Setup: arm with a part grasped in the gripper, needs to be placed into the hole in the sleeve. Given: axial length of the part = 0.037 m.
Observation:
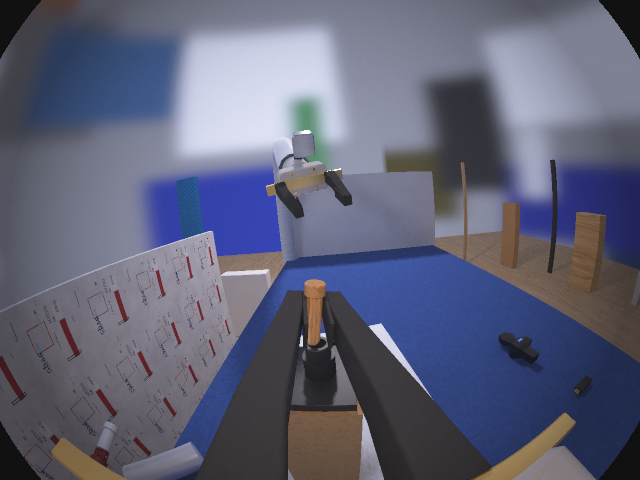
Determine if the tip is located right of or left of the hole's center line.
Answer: left
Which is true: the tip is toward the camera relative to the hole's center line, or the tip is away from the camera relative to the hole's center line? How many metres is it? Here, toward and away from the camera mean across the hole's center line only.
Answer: toward, 0.0035 m
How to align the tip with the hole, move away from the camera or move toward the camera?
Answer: away
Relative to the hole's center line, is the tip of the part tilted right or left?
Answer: left
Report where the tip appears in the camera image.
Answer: (312, 344)
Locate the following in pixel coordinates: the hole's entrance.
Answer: (317, 343)
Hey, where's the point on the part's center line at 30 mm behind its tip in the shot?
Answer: (314, 295)
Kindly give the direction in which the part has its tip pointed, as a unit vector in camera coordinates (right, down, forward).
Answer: [-0.06, 0.98, 0.17]
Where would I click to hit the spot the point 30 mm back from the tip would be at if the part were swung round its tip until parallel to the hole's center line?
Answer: (305, 295)
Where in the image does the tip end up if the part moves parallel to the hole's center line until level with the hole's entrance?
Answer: (312, 347)
